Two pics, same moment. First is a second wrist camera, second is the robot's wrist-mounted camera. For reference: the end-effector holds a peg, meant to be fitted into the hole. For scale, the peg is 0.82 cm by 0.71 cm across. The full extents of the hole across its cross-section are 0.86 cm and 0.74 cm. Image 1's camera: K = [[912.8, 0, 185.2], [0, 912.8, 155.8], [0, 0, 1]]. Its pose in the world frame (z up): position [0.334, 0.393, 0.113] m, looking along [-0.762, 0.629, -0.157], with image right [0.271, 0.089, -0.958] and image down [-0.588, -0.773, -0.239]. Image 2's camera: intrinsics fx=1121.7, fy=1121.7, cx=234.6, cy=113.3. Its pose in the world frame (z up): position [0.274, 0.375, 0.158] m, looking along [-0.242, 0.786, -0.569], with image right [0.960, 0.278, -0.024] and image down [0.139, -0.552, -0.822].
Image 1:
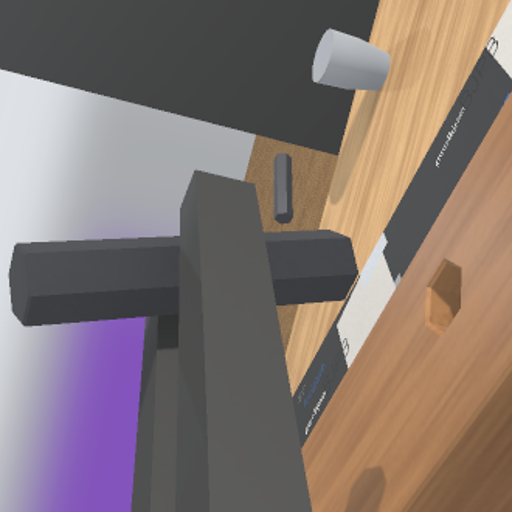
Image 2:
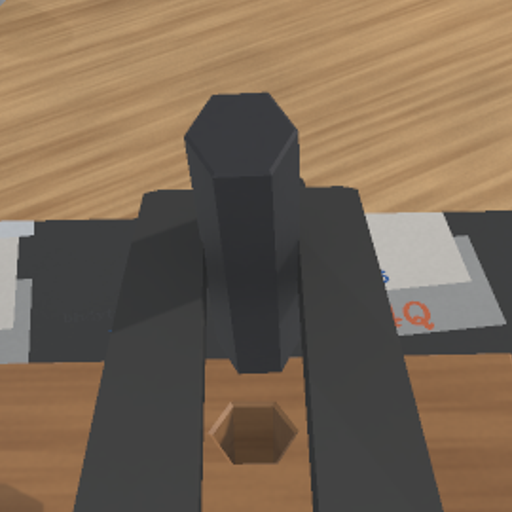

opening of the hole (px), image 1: (442, 296)
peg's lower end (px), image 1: (338, 264)
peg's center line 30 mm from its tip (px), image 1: (84, 280)
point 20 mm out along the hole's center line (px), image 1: (278, 258)
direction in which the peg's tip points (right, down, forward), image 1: [0.91, 0.00, 0.42]
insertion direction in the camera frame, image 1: [0.96, 0.24, 0.16]
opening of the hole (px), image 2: (253, 431)
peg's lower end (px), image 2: (258, 339)
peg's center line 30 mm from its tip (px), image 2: (245, 180)
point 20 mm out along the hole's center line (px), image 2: (250, 291)
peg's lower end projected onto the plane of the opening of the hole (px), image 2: (260, 427)
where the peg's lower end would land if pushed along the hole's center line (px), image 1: (444, 289)
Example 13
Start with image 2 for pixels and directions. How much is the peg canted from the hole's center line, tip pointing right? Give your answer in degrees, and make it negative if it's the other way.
2
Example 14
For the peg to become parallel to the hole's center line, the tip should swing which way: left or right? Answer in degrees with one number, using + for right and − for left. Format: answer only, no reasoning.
-2
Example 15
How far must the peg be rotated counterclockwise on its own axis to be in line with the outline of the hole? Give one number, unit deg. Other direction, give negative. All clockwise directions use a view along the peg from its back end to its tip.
0
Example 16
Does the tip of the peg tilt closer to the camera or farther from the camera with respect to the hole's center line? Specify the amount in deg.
farther, 21 degrees
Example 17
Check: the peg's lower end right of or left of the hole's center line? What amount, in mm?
right, 0.7 mm
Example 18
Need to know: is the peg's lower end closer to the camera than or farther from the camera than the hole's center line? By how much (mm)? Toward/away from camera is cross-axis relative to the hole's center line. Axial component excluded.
farther, 0.5 mm
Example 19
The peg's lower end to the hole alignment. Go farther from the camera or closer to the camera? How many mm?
closer, 0.5 mm
